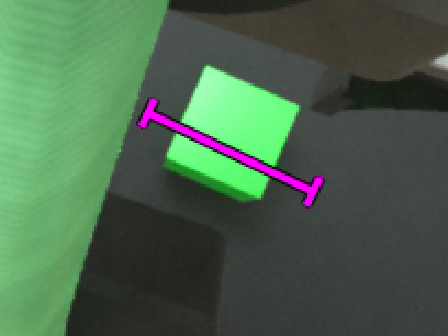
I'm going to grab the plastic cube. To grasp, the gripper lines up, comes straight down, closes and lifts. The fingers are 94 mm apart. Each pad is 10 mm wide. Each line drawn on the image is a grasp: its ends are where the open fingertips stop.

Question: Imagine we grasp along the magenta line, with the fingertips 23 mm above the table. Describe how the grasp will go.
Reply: It's held firmly, and lifts cleanly.
